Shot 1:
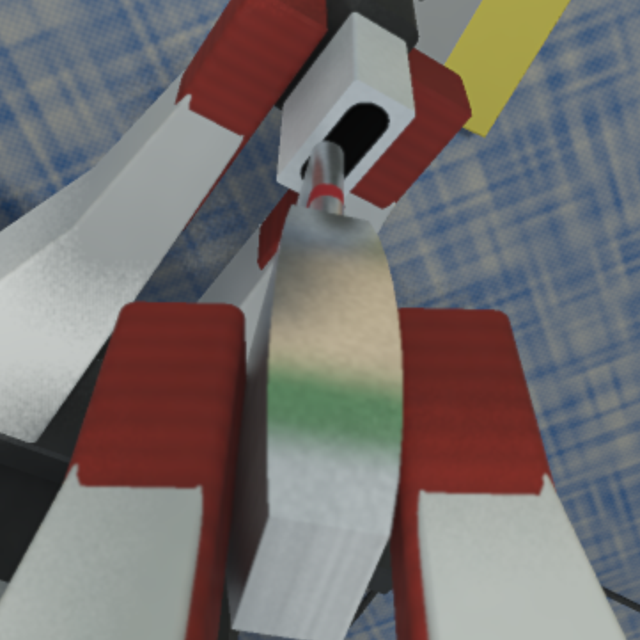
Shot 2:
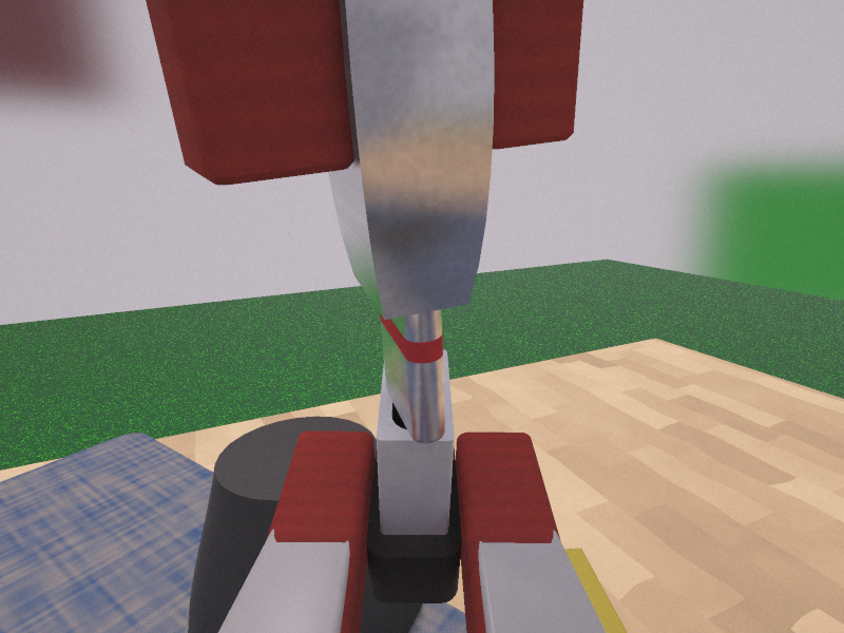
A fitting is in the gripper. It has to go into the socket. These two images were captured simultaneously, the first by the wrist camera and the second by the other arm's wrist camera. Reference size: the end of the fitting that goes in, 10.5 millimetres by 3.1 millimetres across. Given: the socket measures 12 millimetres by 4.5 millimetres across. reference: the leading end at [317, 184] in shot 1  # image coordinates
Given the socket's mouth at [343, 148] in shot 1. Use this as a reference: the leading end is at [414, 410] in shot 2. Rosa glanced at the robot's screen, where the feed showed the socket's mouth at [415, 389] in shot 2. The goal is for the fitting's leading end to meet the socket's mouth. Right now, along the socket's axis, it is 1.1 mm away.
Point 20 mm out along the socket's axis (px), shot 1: [345, 301]
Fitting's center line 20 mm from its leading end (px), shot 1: [314, 321]
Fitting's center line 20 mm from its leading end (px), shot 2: [400, 195]
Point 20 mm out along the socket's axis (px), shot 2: [417, 198]
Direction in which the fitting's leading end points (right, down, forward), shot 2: [0.04, 0.90, 0.42]
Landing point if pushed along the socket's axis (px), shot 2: [414, 419]
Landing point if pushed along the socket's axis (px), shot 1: [317, 177]
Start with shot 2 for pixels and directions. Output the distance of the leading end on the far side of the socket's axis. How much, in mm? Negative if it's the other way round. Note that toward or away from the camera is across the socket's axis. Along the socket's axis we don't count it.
-4.5
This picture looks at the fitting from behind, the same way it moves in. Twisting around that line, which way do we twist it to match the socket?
Clockwise.
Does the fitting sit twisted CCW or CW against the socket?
It sits twisted 19° CCW.
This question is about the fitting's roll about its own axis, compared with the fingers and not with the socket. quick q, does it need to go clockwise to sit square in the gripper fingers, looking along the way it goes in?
no
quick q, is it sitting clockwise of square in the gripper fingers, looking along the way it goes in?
yes
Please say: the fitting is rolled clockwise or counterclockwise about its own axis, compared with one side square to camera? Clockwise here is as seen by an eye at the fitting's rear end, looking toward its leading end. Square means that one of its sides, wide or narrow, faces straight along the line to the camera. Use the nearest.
Counterclockwise
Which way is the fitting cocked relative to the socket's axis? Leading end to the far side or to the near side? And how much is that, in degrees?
6° to the near side
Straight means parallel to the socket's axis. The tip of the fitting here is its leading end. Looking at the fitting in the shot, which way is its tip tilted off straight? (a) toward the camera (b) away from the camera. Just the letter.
a
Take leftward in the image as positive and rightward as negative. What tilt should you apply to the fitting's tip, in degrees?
3°
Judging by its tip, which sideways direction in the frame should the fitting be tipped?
Left
